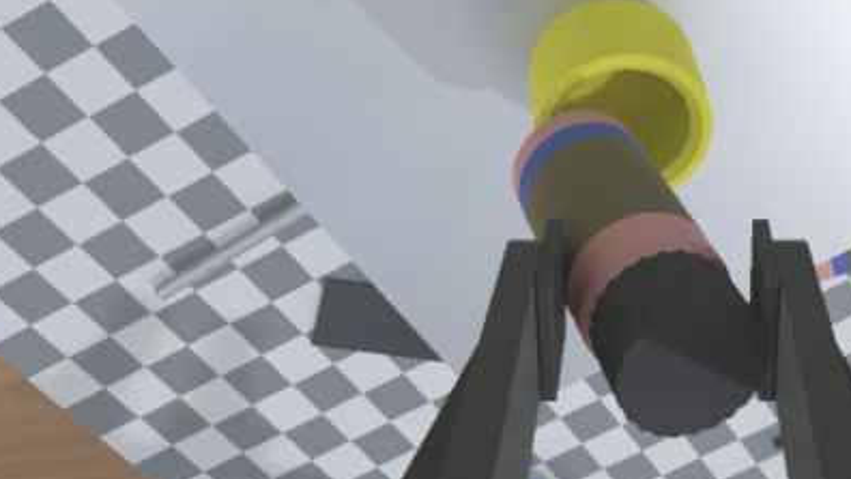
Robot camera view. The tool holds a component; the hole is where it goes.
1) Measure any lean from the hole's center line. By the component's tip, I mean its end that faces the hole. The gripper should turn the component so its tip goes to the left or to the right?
So the tip goes to the right.
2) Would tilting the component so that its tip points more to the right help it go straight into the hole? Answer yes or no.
yes
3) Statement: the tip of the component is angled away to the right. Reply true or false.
false
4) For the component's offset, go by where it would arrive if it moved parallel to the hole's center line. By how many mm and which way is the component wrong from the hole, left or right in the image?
9.4 mm left
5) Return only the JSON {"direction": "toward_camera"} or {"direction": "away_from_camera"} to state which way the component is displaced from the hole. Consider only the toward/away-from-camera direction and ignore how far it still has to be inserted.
{"direction": "away_from_camera"}
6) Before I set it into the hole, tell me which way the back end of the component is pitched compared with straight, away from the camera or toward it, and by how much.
Toward the camera by 4°
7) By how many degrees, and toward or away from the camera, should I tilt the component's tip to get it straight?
4 degrees, toward the camera.
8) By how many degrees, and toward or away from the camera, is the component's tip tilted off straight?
4 degrees, away from the camera.
